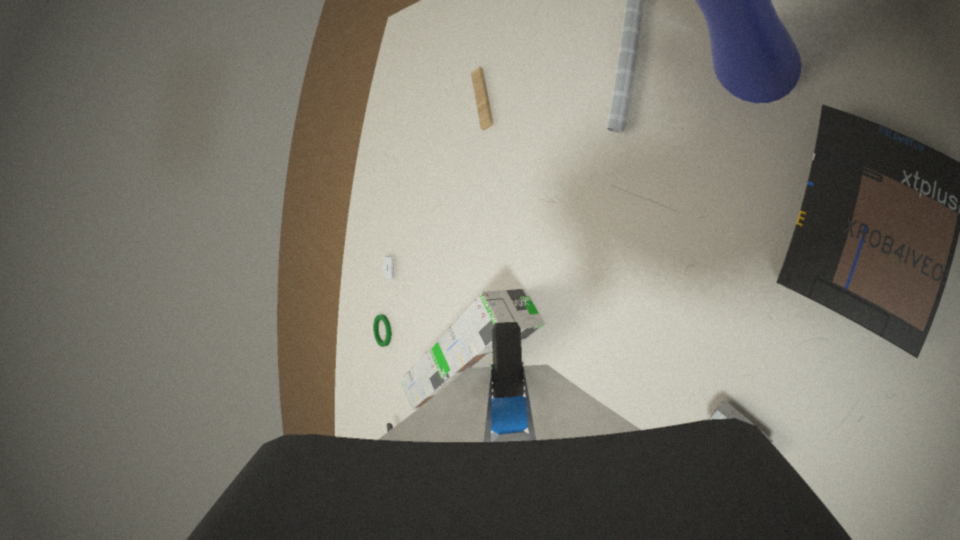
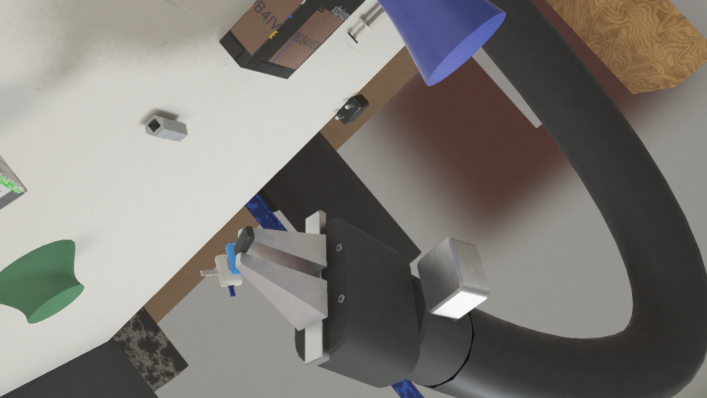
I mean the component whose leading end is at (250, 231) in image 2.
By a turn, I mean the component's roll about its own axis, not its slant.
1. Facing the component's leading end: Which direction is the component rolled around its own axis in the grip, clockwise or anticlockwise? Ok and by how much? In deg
anticlockwise, 17 deg
